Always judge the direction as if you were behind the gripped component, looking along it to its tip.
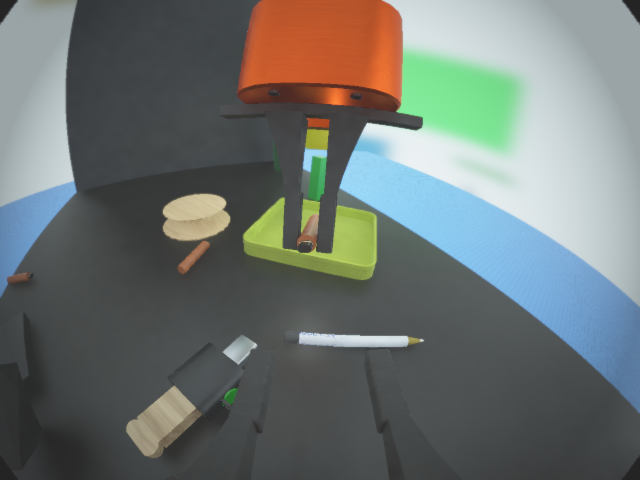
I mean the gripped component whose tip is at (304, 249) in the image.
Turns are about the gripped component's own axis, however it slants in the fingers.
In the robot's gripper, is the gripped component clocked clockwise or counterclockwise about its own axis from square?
Clockwise
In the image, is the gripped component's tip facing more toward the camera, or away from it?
Toward
